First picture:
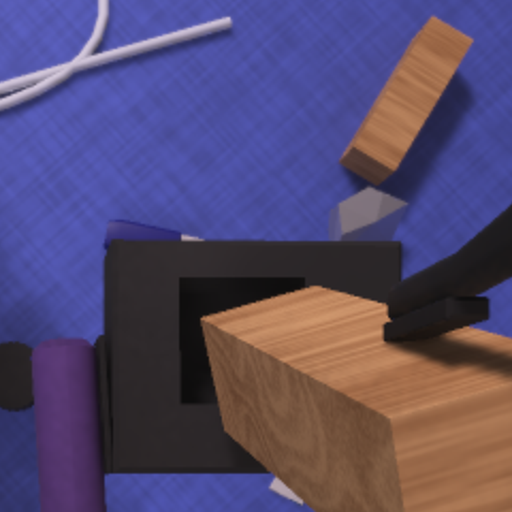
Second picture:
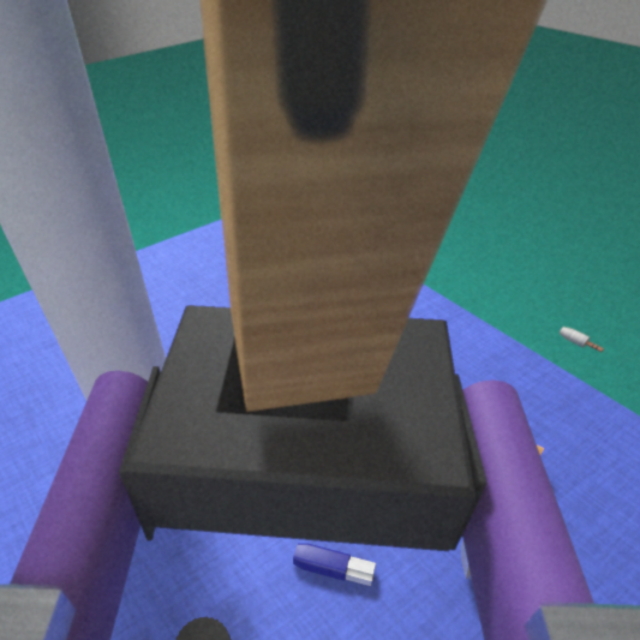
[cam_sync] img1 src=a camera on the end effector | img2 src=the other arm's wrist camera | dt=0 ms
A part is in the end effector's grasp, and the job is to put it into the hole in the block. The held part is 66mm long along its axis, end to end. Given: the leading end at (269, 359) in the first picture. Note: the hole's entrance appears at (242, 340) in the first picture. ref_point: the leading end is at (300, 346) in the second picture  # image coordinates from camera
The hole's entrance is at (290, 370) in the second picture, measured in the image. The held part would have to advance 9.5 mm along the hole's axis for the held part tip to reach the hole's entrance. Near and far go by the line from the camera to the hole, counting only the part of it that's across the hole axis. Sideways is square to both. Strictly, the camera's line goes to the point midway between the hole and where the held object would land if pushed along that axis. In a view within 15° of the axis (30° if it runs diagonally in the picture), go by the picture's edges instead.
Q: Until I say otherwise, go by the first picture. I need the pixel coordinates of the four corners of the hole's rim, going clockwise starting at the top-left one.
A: (179, 277), (304, 277), (306, 404), (180, 404)
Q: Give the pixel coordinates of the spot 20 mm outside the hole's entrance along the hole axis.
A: (274, 323)
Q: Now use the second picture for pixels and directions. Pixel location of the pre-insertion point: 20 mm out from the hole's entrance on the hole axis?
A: (289, 273)
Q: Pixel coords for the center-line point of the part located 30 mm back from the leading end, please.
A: (318, 197)
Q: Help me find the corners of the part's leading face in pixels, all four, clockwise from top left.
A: (229, 302), (347, 288), (375, 393), (247, 411)
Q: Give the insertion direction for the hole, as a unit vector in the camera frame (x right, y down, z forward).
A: [0.00, 0.65, 0.76]
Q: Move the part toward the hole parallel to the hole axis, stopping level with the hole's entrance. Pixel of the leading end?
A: (299, 388)
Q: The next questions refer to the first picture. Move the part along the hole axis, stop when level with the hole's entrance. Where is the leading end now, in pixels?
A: (254, 365)
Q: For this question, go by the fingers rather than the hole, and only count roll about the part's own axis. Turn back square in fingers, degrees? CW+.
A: +16.6°
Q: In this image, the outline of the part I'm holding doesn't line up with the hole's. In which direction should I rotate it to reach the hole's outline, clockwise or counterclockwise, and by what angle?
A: Clockwise, 15.9°.
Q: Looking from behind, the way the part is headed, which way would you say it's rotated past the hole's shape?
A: Counterclockwise.
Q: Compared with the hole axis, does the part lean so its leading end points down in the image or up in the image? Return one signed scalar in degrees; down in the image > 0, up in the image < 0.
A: -17.5
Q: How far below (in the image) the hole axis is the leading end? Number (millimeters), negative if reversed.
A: 4.9
